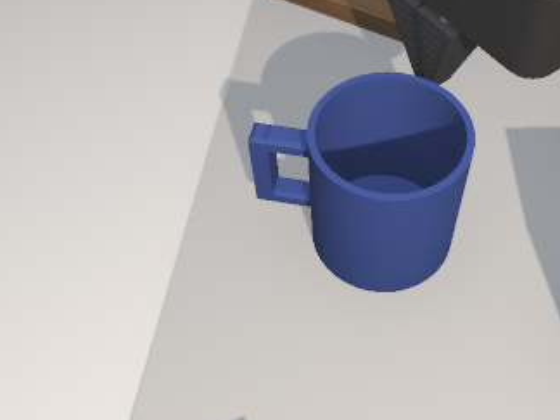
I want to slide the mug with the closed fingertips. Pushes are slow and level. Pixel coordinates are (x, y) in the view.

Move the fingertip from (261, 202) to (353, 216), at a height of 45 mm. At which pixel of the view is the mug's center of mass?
(372, 190)

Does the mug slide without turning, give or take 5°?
No
